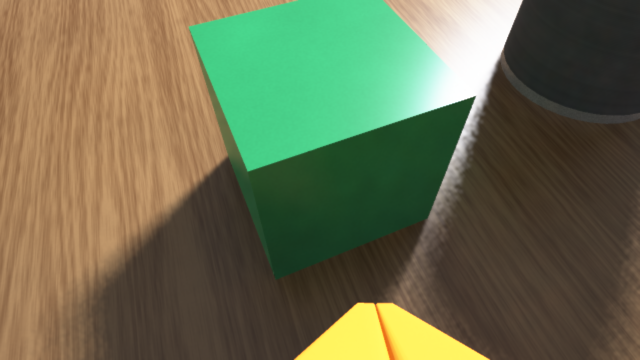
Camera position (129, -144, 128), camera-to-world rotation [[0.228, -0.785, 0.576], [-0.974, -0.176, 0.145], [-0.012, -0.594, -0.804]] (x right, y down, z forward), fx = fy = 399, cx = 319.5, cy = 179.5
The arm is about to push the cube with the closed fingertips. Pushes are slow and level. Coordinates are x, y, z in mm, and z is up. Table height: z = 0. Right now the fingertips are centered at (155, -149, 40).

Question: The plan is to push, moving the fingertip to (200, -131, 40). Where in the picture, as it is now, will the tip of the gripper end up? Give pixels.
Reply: (334, 161)

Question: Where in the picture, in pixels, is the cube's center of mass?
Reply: (321, 132)

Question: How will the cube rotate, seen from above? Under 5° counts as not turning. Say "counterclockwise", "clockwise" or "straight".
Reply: straight
